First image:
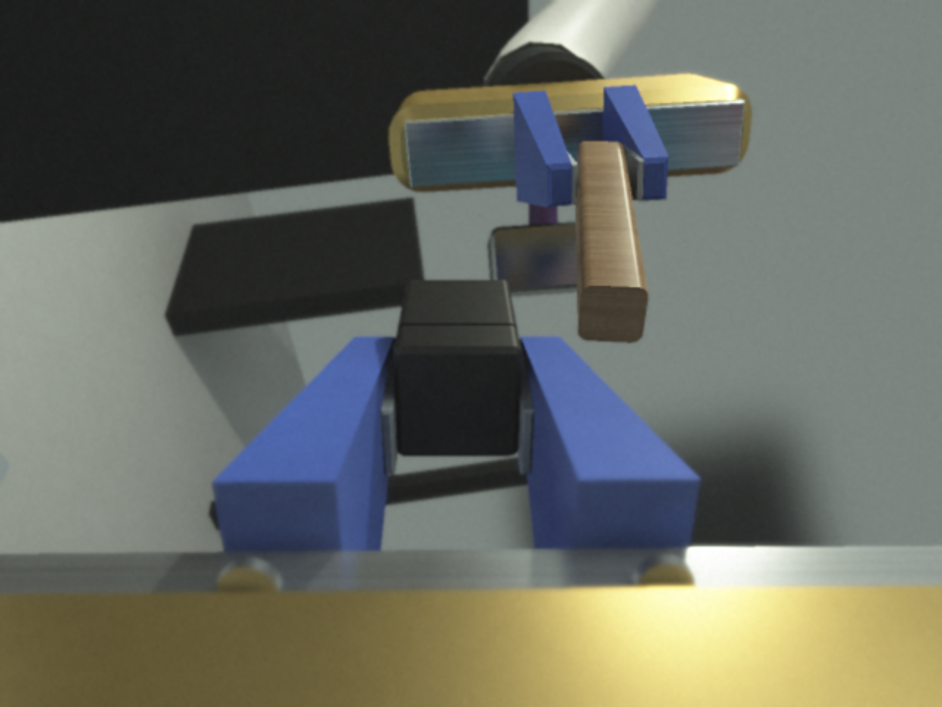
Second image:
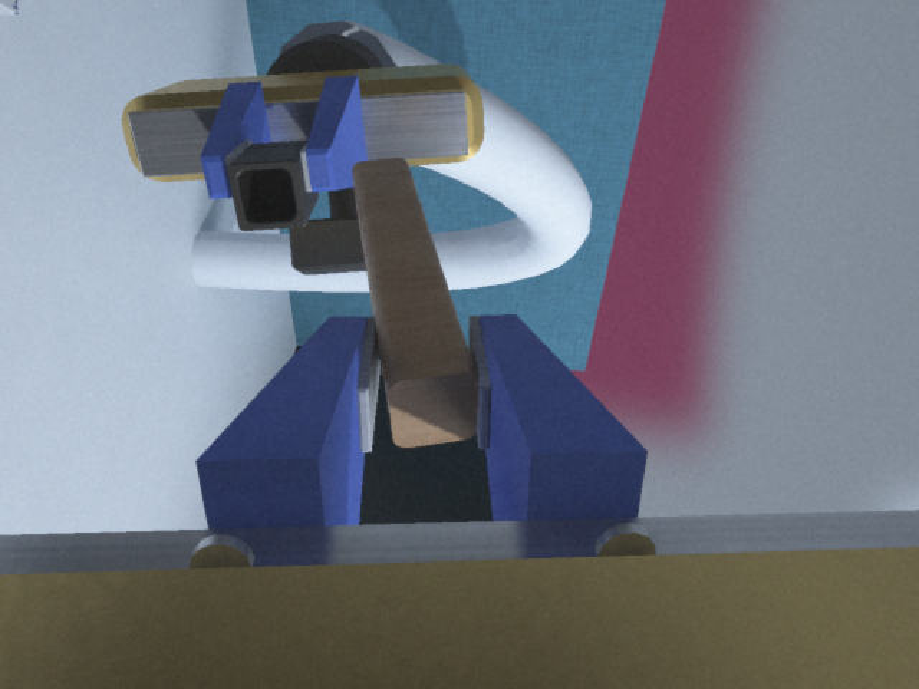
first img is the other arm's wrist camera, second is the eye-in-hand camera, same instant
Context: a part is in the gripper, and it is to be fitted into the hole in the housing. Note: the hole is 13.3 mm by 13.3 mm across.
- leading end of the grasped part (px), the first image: (612, 314)
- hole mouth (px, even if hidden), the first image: (457, 327)
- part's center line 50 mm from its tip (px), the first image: (602, 207)
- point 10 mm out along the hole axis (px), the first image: (457, 306)
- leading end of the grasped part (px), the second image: (382, 186)
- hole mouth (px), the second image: (267, 196)
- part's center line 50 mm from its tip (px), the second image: (409, 302)
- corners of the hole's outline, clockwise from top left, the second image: (235, 171), (289, 168), (297, 220), (245, 223)
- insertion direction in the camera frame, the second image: [-0.05, -0.45, 0.89]
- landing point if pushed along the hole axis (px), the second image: (385, 170)
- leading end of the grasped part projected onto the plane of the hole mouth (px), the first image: (630, 351)

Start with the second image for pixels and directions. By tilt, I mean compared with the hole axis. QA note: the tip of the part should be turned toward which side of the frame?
Right

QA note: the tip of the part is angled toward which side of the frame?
Left

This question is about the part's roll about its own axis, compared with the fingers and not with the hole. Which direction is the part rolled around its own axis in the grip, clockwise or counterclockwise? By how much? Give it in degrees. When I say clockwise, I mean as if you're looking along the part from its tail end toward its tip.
counterclockwise, 2°

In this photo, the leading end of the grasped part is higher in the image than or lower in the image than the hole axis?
higher

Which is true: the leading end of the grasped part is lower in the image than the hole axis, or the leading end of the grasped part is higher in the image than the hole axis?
higher

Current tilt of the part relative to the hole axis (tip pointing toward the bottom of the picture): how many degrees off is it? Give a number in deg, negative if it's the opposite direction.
-11

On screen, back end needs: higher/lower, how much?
Higher, 11°

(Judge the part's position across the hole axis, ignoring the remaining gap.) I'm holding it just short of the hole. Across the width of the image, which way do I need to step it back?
To the left.

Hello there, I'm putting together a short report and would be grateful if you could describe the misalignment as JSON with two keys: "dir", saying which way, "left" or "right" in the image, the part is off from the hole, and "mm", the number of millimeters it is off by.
{"dir": "right", "mm": 30.3}

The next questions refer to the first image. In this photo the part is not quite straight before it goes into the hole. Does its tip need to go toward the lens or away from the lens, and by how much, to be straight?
Toward the lens, 9°

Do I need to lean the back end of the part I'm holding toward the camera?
No.

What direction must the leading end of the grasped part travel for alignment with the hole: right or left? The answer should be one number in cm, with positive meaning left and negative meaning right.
+2.80

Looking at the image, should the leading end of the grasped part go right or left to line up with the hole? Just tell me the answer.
left
